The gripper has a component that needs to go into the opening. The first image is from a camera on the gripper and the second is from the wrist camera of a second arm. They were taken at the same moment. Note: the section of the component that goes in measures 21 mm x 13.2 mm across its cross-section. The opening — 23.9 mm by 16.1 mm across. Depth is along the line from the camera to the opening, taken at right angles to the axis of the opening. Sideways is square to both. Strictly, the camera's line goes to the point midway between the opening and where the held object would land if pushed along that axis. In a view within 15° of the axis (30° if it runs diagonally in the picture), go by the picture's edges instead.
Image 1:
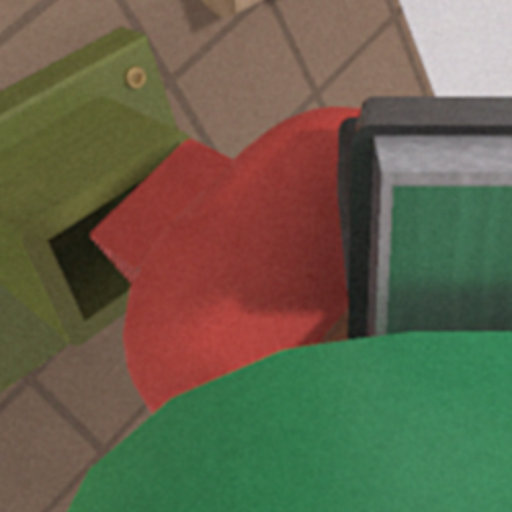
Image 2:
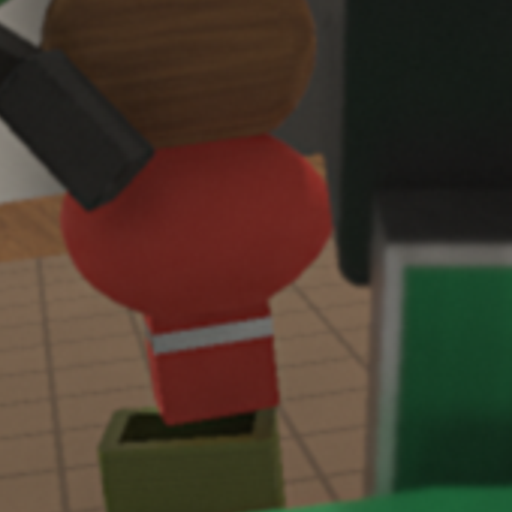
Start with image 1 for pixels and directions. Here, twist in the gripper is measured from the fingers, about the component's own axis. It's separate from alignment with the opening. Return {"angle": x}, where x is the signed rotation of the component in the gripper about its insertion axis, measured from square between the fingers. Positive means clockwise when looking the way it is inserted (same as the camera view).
{"angle": -31}

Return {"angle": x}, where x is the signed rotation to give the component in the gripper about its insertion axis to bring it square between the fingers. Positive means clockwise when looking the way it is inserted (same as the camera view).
{"angle": 31}

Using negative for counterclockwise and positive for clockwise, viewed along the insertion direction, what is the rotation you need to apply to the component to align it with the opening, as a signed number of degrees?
+15°

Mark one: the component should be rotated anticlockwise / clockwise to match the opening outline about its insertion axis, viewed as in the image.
clockwise

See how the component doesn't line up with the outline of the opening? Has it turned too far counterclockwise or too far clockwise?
counterclockwise

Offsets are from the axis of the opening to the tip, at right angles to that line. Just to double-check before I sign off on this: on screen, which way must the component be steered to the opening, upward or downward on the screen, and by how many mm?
Downward, 5.7 mm

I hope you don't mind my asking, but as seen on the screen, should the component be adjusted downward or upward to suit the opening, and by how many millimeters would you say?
Downward, 5.7 mm
